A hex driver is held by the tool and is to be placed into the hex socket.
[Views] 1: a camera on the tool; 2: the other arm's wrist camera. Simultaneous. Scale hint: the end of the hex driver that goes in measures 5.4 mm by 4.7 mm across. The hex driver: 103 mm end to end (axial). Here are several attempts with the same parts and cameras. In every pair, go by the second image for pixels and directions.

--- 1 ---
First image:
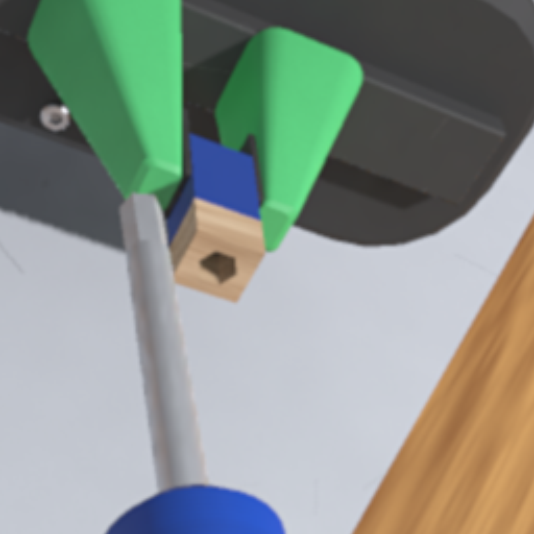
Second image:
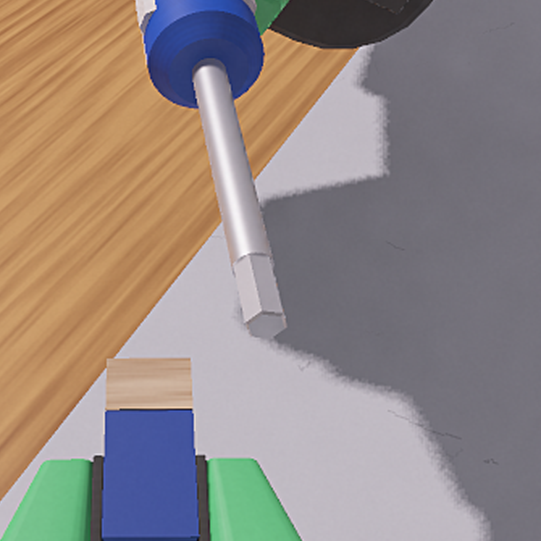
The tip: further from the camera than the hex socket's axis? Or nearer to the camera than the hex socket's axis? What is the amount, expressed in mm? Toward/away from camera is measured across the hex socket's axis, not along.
Nearer, 5.8 mm
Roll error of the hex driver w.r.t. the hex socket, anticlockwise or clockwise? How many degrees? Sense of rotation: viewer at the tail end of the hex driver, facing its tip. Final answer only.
Anticlockwise, 14°
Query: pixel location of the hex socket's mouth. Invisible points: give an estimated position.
(148, 382)
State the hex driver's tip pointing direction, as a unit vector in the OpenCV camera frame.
[0.09, 0.68, -0.73]

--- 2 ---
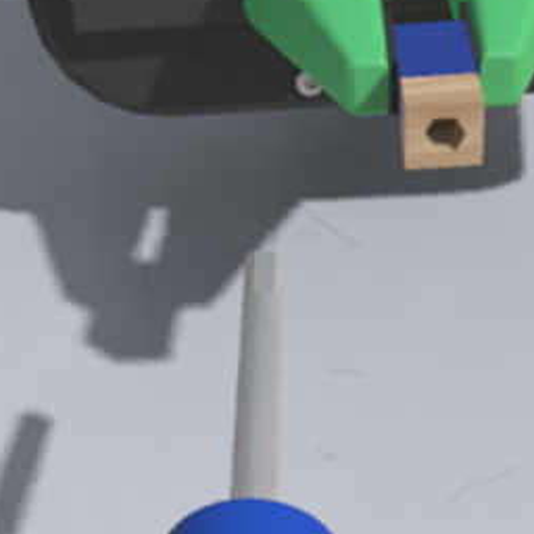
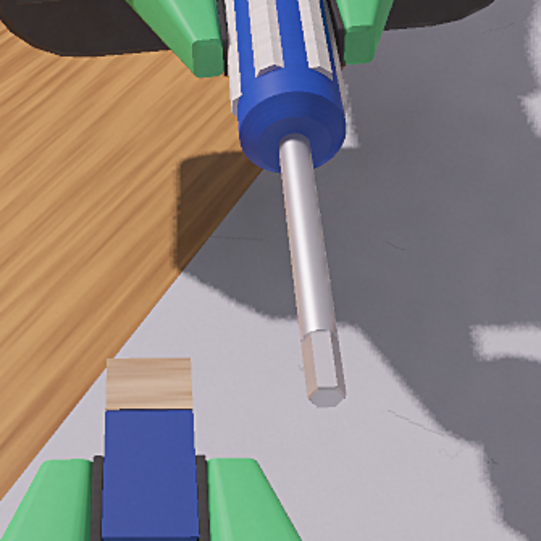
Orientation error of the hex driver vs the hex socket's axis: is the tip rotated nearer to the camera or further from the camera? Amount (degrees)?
Further, 2°
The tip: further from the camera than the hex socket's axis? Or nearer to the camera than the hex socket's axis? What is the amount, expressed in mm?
Further, 15.9 mm
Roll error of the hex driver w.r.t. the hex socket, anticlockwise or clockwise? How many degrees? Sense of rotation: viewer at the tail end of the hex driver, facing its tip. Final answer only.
Clockwise, 5°
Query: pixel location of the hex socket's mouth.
(148, 382)
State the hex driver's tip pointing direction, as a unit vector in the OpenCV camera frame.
[-0.01, 0.71, -0.71]

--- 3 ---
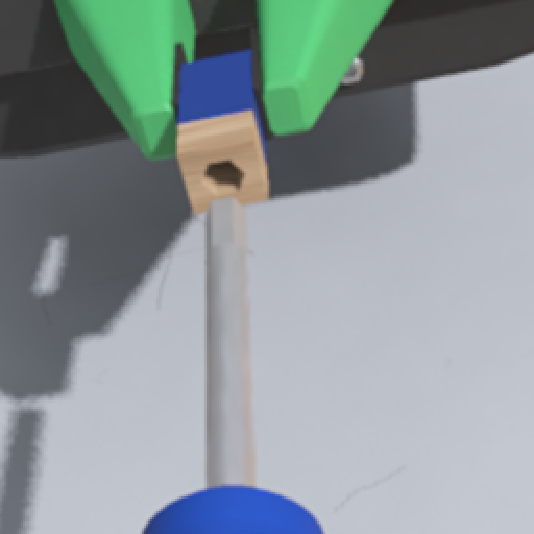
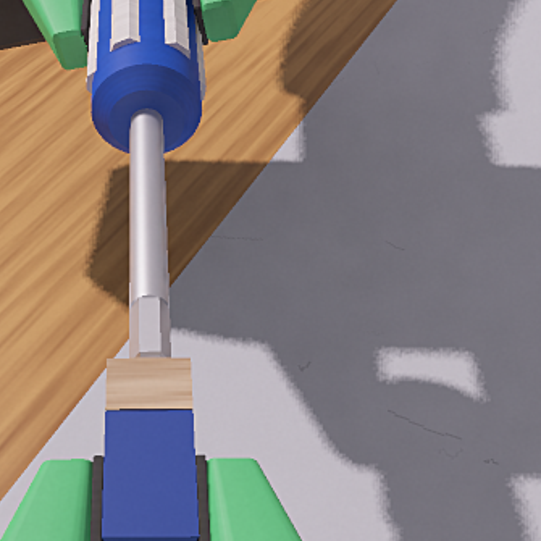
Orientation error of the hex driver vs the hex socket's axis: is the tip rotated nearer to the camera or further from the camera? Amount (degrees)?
Nearer, 2°
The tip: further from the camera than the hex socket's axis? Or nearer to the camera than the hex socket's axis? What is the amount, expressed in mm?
Further, 2.2 mm
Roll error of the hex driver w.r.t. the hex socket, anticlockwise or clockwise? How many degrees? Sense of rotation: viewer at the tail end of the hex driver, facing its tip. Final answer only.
Clockwise, 1°
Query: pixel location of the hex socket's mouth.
(148, 382)
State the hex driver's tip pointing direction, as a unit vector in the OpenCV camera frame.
[0.01, 0.66, -0.75]

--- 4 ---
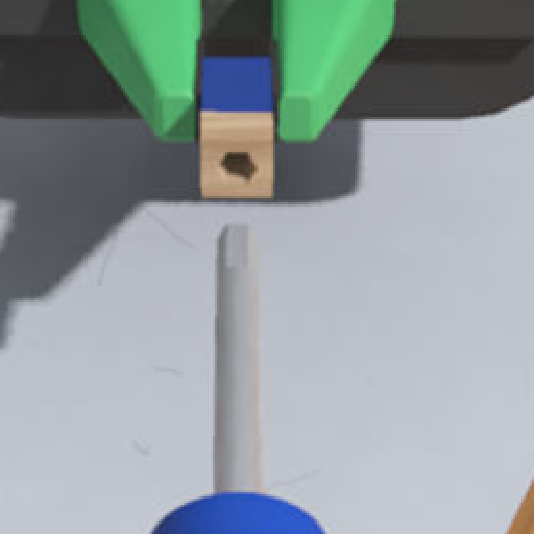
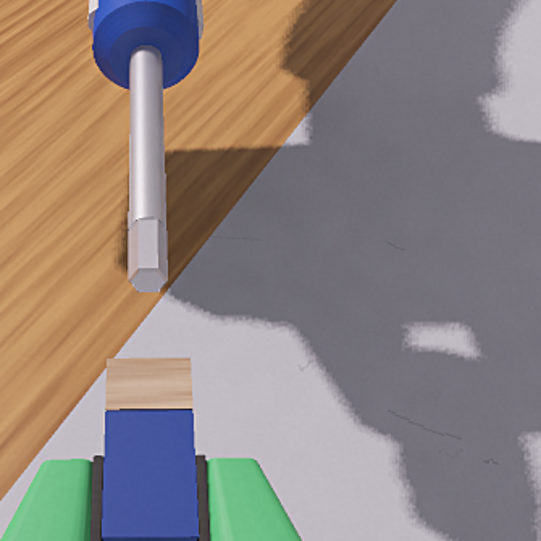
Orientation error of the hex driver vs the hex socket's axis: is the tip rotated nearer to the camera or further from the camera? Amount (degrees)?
0°
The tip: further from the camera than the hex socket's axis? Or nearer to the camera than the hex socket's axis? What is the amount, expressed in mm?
0.0 mm
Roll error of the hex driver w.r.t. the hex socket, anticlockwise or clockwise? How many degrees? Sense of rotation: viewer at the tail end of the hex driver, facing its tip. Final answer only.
0°
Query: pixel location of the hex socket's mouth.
(148, 382)
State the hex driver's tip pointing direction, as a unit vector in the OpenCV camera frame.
[0.01, 0.68, -0.73]
